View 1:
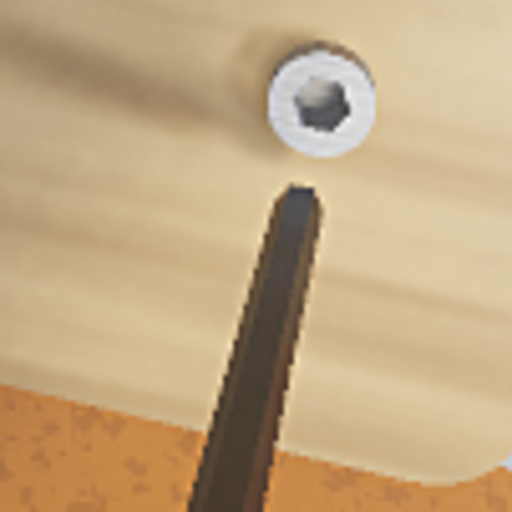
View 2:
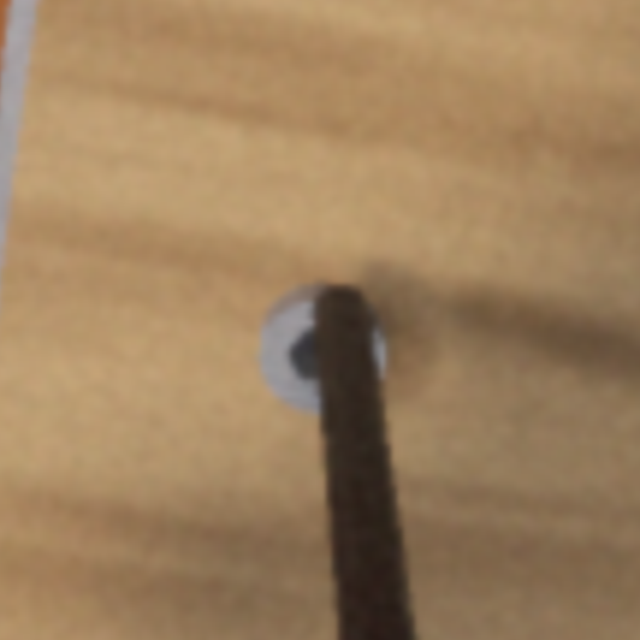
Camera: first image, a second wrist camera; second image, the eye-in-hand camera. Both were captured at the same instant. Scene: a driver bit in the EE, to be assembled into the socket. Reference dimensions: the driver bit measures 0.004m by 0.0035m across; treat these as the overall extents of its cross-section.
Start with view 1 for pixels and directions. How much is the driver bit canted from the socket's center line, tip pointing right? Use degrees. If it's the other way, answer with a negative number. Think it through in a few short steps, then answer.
Tip at (299, 205)
30 mm back along its center line: (257, 377)
If it were straight, that would be at (284, 398)
The difference has a component of 28.3 px left
At about 16.16 px/mm, that's 28.3 / 16.16 = 1.8 mm
Its rear end leans asin(1.8 / 30) = 3° that way, so its tip points right
Answer: 3
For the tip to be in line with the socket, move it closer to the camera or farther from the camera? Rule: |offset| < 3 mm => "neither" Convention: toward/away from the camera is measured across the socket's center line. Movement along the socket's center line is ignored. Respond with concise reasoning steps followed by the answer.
View 1: tip at (299, 205), socket at (321, 105)
View 2: tip at (341, 306), socket at (321, 358)
Let g be the gap along the axis, d the offset away from view 1's camera, and s the offset to the right in view 1
s ≈ -1.3 mm
In view 1 it looks 7.9 mm out along the axis: 0.34 g + 0.94 d + 0.01 s = 7.9
In view 2 it looks -3.5 mm out along the axis: 0.43 g - 0.9 d + 0.02 s = -3.5
Solving: g = 5.4 mm, d = 6.5 mm
Answer: Closer
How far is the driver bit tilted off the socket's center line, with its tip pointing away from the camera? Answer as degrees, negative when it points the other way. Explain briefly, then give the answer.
If it were straight, the driver bit would be seen about 23° from end-on
It's seen about 21° from end-on
Its rear end leans 23 - 21 = 2° closer to the camera, so its tip points farther from the camera
Answer: 2
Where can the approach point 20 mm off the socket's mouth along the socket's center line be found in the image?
(316, 202)
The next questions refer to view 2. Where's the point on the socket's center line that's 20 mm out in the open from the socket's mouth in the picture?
(315, 497)
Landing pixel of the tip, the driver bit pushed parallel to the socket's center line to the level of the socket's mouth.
(342, 274)
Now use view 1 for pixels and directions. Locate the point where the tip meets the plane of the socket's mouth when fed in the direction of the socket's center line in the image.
(301, 178)
